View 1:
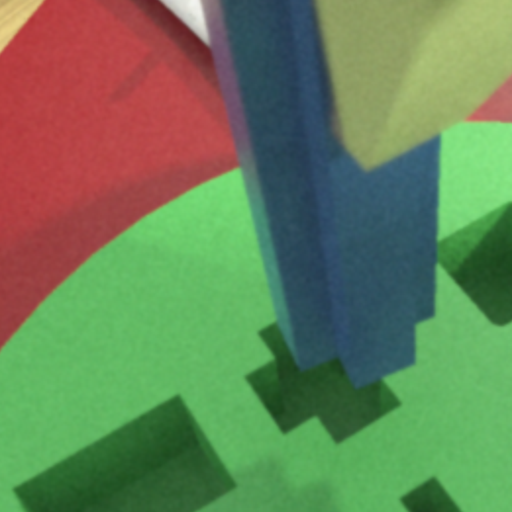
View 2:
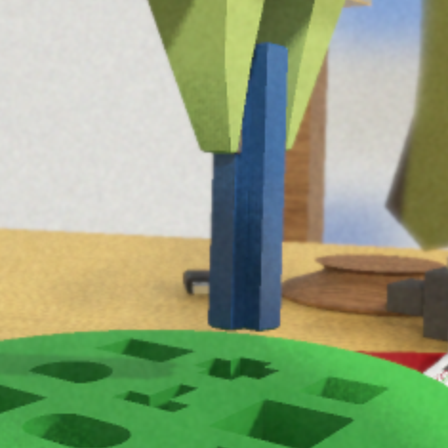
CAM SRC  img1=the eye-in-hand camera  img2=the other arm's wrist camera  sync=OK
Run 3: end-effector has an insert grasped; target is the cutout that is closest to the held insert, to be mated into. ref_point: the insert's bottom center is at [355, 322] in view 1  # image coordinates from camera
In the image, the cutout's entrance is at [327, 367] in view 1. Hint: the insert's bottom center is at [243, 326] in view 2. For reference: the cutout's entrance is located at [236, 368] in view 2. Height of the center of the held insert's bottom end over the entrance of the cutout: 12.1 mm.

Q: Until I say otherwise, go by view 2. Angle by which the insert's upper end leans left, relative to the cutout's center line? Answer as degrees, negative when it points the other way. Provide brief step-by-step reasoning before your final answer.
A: Bottom at [243, 326]
50 mm back along its center line: [248, 135]
If it were straight, that would be at [247, 134]
The difference has a component of 1.3 px right
At about 3.84 px/mm, that's 1.3 / 3.84 = 0.3 mm
Its upper end leans asin(0.3 / 50) = 0° that way
Answer: 0

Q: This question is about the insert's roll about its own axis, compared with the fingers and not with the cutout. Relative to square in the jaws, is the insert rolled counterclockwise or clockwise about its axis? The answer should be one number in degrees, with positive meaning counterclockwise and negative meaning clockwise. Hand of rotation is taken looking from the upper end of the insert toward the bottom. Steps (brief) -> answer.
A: Across its bottom, its midline runs from [220, 322] to [267, 330]
Square in the fingers, that would run from [217, 322] to [270, 330]
So it's rolled about 10° clockwise
Answer: -10

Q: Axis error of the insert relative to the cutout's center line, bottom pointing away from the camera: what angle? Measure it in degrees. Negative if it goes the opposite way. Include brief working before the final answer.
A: If it were straight, the insert would be seen about 78° from end-on
It's seen about 81° from end-on
Its upper end leans 81 - 78 = 3° away from the camera, so its bottom points towards the camera
Answer: -3

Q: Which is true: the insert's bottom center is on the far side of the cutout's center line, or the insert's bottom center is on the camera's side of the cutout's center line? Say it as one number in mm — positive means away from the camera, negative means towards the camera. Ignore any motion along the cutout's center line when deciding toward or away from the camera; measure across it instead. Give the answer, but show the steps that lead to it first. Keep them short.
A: View 2: bottom at [243, 326], cutout at [236, 368]
View 1: bottom at [355, 322], cutout at [327, 367]
Let g be the gap along the axis, d the offset away from view 2's camera, and s the offset to the right in view 2
s ≈ 1.7 mm
In view 2 it looks 10.7 mm out along the axis: 0.96 g + 0.26 d = 10.7
In view 1 it looks 4.0 mm across the axis (right is positive): -0.88 d + 0.47 s = 4.0
Solving: g = 12.1 mm, d = -3.6 mm
Answer: -3.6

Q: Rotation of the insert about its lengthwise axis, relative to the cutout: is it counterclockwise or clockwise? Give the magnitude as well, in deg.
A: 10° clockwise
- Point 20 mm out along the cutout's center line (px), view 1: [321, 290]
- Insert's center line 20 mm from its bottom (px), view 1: [345, 225]
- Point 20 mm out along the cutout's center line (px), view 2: [237, 293]
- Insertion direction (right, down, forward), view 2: [-0.02, 1.00, 0.04]
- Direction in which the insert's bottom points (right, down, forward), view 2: [-0.03, 1.00, -0.01]
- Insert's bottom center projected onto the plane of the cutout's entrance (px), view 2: [242, 371]
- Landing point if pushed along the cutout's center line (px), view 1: [356, 366]

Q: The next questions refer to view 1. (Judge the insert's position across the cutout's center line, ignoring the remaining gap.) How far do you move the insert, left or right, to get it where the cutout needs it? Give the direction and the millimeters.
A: 4.0 mm left

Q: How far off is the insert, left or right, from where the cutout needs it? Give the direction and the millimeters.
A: 4.0 mm right
